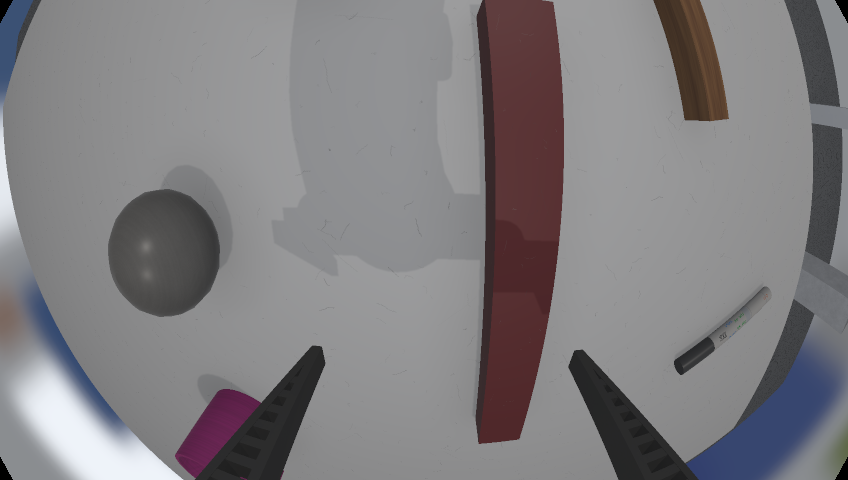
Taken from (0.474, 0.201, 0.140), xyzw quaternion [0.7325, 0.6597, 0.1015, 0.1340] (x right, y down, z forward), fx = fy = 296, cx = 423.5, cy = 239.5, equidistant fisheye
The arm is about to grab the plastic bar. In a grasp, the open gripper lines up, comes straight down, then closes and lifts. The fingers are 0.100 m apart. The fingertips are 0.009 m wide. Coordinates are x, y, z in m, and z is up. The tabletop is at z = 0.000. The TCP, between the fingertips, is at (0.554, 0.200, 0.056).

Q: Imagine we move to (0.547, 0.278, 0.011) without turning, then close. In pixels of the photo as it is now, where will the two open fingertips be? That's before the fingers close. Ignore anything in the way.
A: (502, 275) and (654, 274)

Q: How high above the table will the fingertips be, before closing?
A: 0.011 m

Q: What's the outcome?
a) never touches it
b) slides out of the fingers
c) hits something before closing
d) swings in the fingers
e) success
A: c
